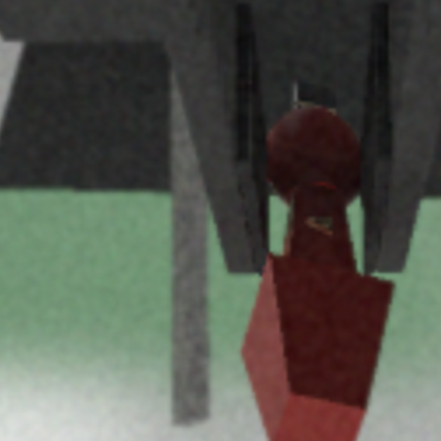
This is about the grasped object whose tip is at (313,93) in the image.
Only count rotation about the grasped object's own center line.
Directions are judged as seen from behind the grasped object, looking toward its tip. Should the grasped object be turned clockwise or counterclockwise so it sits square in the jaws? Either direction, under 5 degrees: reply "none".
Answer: counterclockwise

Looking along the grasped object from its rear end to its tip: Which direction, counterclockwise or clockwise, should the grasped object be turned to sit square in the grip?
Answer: counterclockwise
